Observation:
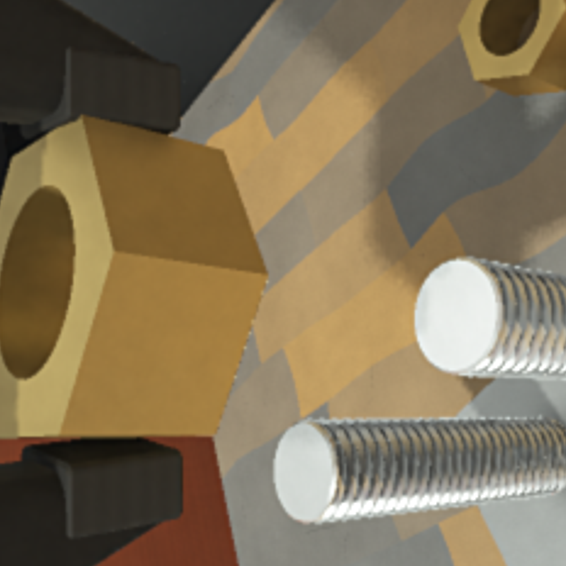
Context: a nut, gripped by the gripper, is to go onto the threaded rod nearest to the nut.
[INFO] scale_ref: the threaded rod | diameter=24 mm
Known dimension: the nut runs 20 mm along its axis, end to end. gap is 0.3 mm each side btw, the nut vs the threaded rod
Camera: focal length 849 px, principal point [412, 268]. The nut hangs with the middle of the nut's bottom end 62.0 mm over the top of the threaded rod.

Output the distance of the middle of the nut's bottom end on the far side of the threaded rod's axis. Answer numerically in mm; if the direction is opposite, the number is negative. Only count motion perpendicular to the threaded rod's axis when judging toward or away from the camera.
-4.0

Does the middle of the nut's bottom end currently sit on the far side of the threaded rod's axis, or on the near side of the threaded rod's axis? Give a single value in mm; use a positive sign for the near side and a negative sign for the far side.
4.0

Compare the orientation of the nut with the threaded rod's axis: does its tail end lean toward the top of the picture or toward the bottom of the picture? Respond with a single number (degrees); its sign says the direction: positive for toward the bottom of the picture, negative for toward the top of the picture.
-1

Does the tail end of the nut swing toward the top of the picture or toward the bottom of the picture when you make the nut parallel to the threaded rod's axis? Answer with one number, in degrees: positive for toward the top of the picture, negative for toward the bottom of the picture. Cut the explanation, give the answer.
-1

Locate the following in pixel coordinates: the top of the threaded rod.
[453, 315]

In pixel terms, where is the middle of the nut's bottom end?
[179, 298]

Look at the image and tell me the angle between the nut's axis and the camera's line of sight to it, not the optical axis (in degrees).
61

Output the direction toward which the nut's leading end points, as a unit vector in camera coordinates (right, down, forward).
[0.71, 0.13, 0.69]

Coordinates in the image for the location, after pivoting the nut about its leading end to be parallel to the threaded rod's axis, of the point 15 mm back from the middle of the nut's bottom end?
[75, 288]

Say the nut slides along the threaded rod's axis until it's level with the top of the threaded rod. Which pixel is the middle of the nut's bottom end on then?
[467, 327]

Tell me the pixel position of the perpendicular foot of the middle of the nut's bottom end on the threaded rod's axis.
[167, 282]

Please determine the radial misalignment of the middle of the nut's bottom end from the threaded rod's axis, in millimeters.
4.6
